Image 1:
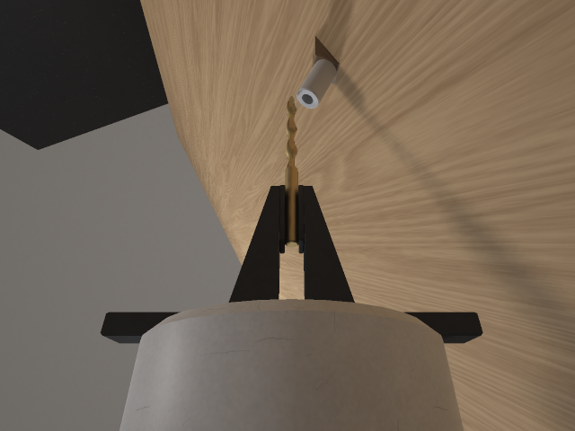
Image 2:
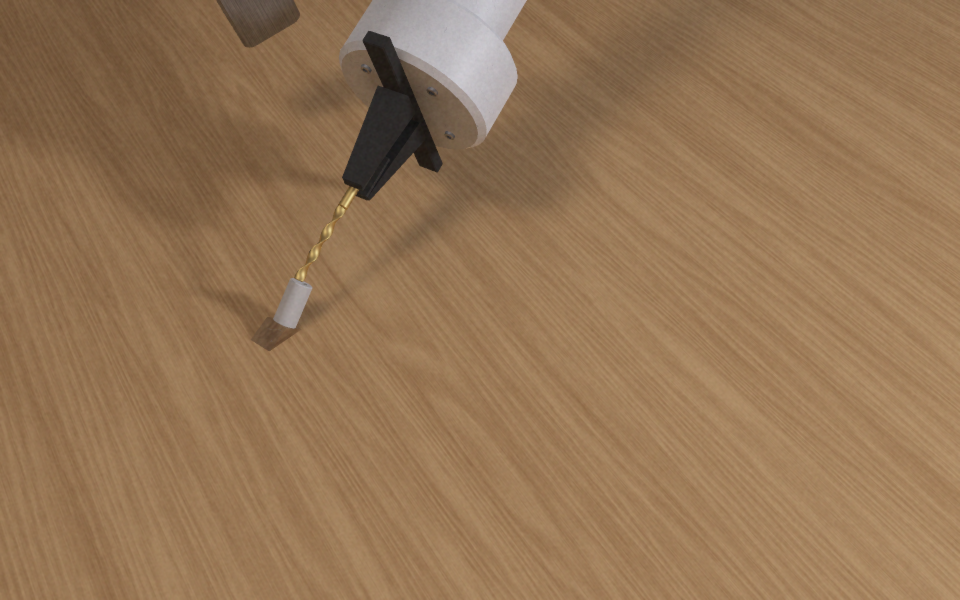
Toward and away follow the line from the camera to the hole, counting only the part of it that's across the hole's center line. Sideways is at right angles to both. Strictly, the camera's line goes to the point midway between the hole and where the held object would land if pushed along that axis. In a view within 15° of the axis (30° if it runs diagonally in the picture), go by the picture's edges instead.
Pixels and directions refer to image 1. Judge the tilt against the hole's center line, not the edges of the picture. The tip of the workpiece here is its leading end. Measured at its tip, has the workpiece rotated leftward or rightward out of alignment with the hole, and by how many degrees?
Leftward, 21.0°

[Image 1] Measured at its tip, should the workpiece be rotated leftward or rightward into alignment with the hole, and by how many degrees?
Rightward, 21.0°

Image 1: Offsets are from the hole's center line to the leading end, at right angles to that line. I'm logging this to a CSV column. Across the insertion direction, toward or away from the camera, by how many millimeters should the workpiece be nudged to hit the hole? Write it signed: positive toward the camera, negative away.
4.0

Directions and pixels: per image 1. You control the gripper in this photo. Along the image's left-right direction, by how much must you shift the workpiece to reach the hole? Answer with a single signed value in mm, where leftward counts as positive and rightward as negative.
-5.1 mm

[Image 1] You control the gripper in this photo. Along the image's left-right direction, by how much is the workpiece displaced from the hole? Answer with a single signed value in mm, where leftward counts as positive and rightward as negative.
+5.1 mm

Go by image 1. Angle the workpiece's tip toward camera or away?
toward

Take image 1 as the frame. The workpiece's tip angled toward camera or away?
away
